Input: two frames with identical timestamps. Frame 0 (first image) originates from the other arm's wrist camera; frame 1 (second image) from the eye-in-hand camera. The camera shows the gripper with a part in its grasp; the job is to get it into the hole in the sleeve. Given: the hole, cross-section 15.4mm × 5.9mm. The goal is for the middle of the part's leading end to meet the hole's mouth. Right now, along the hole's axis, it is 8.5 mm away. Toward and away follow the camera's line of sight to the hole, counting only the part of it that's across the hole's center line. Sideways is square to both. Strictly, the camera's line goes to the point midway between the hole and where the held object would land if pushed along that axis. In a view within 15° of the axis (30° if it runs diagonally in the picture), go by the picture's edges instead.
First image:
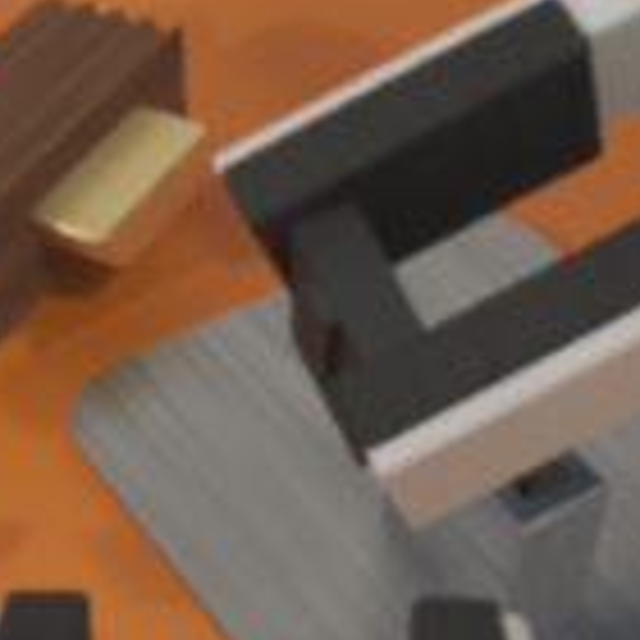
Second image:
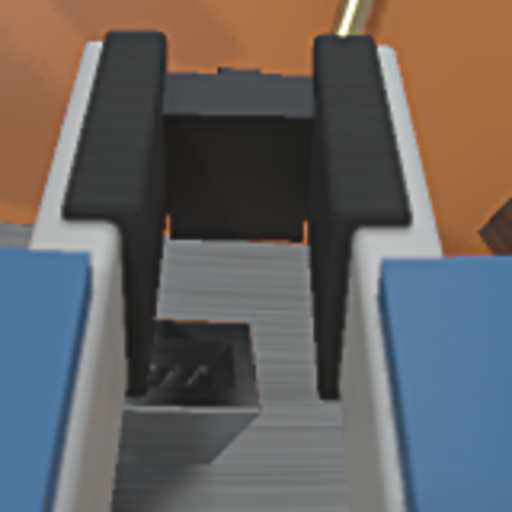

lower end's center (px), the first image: (349, 392)
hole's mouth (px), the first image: (500, 439)
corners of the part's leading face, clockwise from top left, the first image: (289, 338), (341, 317), (411, 448), (358, 471)
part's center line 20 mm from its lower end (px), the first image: (361, 290)
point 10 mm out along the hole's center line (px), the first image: (511, 367)
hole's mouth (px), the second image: (168, 362)
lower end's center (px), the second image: (236, 224)
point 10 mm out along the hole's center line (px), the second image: (194, 327)
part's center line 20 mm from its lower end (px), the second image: (239, 100)
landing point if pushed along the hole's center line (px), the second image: (214, 258)
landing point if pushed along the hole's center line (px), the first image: (346, 453)

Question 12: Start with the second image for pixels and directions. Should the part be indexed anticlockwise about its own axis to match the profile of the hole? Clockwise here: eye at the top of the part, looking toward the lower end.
yes

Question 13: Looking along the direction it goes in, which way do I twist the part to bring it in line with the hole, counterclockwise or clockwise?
Twist it 9° counterclockwise.

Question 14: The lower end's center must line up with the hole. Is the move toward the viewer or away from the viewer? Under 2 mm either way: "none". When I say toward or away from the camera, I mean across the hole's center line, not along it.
toward

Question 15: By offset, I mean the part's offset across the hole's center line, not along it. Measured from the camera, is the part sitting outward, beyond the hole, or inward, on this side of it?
Outward

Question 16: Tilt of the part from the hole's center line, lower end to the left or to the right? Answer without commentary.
right

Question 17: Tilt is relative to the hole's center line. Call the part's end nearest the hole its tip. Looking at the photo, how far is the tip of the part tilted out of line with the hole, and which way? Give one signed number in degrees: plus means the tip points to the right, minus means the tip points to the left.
19°
